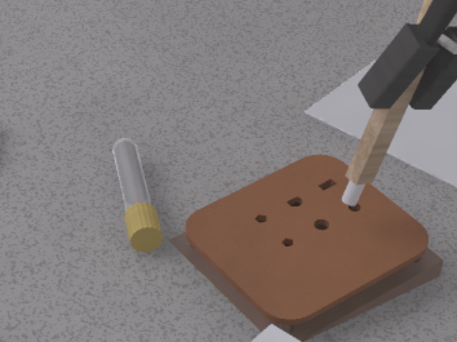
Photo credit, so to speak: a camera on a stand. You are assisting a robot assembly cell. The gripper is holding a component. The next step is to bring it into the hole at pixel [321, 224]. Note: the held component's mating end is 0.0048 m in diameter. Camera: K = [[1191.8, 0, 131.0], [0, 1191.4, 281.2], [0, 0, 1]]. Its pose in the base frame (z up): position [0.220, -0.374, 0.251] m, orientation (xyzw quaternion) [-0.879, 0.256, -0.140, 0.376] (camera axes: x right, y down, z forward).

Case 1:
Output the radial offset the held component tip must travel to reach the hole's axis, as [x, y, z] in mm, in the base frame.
[-5.5, 5.1, -0.6]

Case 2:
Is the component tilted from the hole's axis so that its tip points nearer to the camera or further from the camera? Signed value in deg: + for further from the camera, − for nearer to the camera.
-15

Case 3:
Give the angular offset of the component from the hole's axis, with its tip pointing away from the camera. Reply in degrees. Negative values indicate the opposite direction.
-15

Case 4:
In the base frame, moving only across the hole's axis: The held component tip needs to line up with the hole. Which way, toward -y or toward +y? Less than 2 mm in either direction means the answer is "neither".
+y

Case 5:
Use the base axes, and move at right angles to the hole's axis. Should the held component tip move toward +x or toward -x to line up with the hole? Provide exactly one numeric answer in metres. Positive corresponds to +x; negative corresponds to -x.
-0.0055

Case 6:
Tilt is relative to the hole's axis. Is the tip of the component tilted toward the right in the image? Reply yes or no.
no

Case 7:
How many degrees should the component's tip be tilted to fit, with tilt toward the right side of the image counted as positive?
15°
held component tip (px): [348, 201]
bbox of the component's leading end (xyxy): [341, 197, 356, 206]
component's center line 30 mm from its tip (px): [386, 117]
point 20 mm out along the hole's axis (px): [326, 176]
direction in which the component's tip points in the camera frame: [-0.27, 0.79, 0.55]
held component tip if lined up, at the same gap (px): [324, 200]
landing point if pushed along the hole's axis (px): [345, 226]
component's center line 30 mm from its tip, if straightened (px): [358, 125]
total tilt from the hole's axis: 21 degrees
